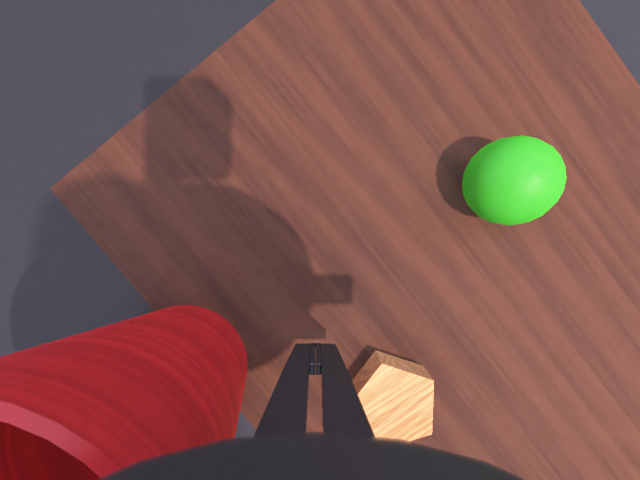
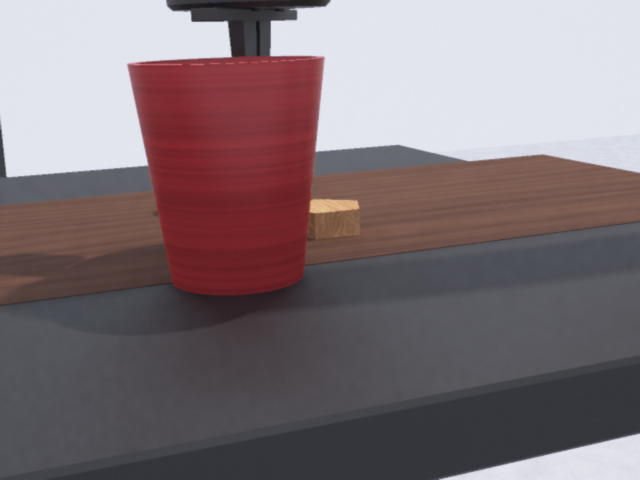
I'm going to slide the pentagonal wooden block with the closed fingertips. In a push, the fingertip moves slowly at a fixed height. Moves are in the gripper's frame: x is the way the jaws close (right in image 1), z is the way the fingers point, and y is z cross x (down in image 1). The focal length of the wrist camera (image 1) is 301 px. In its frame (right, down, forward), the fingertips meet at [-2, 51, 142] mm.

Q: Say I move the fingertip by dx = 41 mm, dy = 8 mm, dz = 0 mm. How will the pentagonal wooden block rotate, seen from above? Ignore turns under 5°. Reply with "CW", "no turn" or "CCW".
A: CW

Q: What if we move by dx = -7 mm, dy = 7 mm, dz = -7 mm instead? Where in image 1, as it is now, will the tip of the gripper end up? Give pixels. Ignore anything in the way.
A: [300, 369]

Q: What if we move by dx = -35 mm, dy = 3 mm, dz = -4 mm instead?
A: [238, 357]
